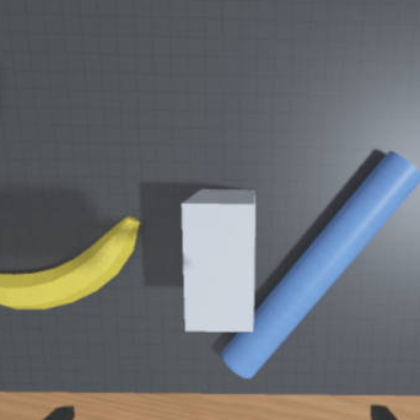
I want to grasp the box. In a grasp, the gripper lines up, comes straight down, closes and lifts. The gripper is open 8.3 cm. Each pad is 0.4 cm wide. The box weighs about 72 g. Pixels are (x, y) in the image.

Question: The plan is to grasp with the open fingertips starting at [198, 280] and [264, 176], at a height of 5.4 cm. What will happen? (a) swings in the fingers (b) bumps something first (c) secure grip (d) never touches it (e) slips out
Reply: b
